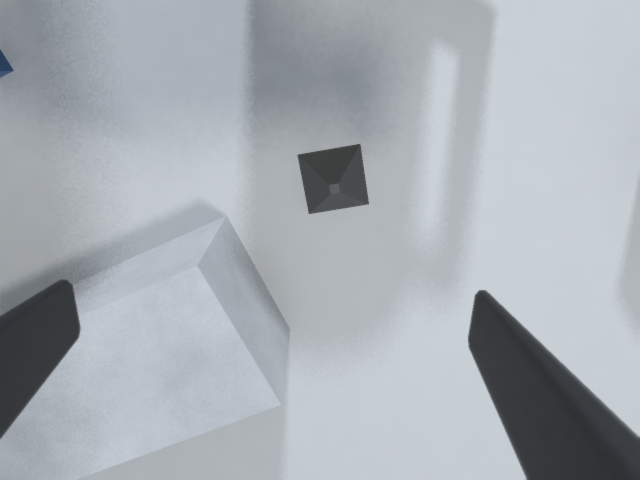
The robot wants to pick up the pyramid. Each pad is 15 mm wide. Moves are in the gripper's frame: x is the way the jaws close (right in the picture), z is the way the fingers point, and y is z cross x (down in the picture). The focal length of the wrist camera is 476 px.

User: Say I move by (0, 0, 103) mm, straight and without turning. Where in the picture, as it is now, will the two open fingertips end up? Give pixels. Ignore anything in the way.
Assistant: (192, 187) and (402, 192)

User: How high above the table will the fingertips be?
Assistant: 19 mm

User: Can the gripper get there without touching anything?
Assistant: Yes

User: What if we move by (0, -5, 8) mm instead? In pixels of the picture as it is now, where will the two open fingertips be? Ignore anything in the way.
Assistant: (89, 271) and (464, 280)

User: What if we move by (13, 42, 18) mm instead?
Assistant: (174, 401) and (478, 409)

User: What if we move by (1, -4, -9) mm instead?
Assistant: (55, 311) and (489, 322)

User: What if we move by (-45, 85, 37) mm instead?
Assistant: (40, 456) and (286, 462)
